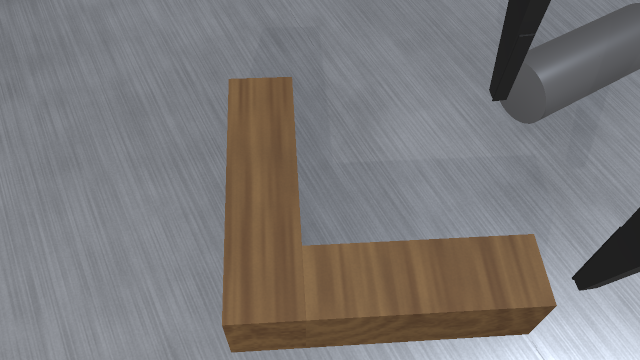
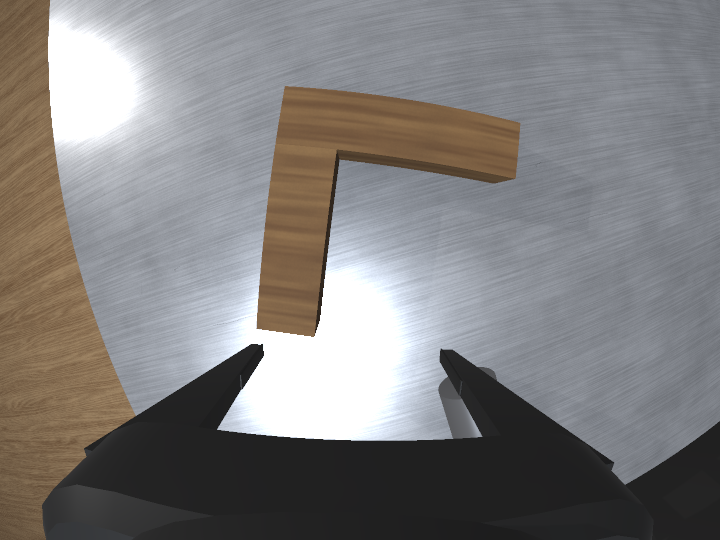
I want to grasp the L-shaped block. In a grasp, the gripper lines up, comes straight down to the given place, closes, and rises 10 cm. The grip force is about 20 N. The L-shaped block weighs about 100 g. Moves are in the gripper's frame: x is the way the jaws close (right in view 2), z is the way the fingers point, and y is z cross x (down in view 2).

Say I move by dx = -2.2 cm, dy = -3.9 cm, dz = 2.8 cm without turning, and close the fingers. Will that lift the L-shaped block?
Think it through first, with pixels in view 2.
Open fingertips: [234, 257] and [390, 261]
Their height above the table: 1.1 cm
Way in: clear.
The fingers overlap it by 1.8 cm from their tips.
Width at the pads: 2.8 cm
Once gripped, the pads press on it head-on.
Weight: about 100 g
Center of mass: [355, 179], 5.0 cm horizontally from the middle of where it's gripped
The pads can hold that.
Answer: Yes.

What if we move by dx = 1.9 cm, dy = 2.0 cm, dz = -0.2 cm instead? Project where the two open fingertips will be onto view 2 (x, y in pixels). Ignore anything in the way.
[305, 392] and [474, 393]

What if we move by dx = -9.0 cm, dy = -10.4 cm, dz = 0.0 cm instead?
[101, 134] and [246, 120]

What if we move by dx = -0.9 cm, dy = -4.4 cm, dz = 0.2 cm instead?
[242, 254] and [425, 259]
